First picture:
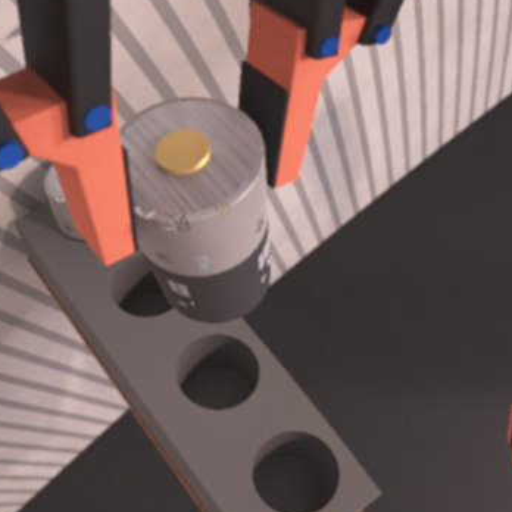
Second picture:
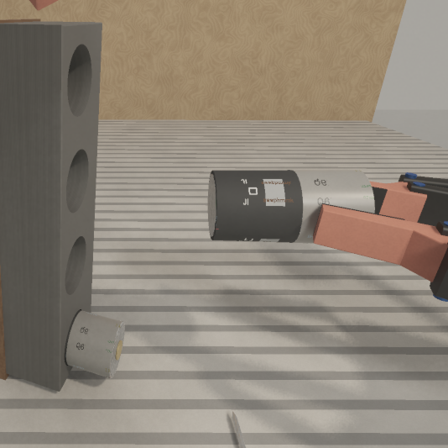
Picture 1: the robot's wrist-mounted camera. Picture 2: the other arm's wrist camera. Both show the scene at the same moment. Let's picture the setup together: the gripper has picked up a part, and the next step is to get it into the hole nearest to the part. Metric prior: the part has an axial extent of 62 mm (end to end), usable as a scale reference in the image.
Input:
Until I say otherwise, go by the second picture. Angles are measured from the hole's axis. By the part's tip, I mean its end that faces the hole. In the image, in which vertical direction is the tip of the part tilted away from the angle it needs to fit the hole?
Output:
Down
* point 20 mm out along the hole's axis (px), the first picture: (218, 348)
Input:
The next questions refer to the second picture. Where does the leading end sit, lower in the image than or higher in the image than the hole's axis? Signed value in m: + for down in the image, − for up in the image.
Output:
0.001
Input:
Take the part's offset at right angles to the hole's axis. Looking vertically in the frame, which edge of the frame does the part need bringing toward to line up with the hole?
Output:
The top edge
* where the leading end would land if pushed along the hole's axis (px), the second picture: (78, 184)
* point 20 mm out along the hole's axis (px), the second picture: (114, 186)
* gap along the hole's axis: 0.067 m
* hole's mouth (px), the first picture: (217, 370)
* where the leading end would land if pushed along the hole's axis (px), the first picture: (215, 368)
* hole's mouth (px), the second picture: (78, 181)
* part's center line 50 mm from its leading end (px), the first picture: (190, 181)
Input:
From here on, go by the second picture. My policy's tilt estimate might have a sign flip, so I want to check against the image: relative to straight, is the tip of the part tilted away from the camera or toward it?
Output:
The tip is tilted toward the camera.
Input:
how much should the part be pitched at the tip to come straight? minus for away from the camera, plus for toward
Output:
-8°
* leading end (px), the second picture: (211, 205)
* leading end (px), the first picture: (215, 272)
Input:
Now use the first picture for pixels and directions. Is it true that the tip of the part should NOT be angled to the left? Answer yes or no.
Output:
no
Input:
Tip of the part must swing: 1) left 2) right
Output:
1
